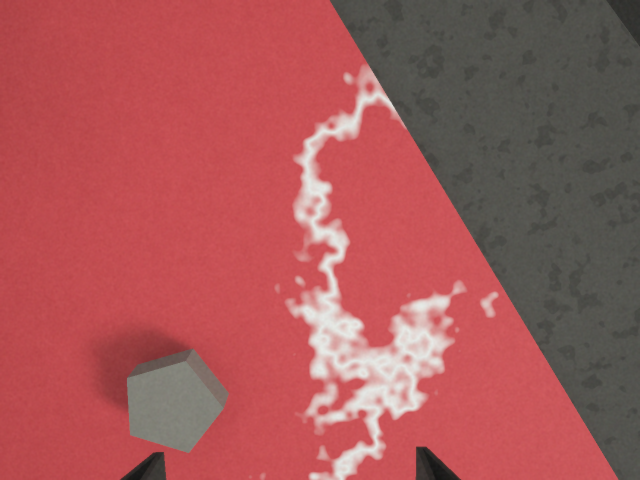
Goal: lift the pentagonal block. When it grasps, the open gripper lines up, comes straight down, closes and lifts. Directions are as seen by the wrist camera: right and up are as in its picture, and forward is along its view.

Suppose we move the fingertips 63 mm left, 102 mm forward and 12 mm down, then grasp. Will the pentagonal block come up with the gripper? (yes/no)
yes
